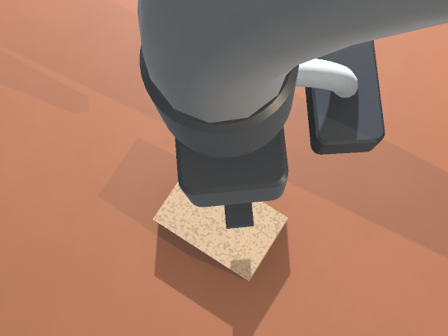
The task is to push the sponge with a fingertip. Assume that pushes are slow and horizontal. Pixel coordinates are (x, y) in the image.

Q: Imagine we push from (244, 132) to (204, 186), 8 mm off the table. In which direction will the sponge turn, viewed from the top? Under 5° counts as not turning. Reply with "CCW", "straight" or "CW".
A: CCW
